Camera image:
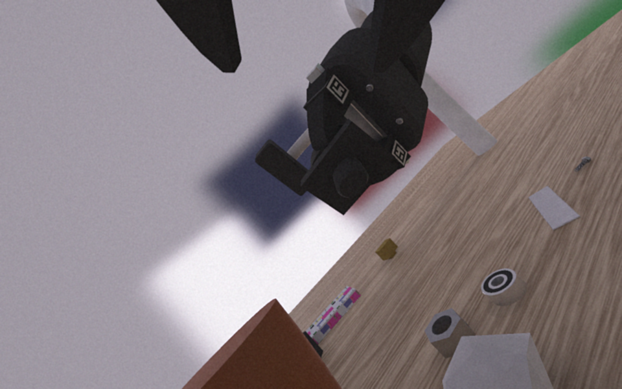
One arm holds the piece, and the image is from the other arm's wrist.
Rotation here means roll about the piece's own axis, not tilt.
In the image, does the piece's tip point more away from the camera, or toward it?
Toward
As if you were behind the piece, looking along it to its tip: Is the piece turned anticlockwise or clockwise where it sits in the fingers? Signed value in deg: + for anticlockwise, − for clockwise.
-5
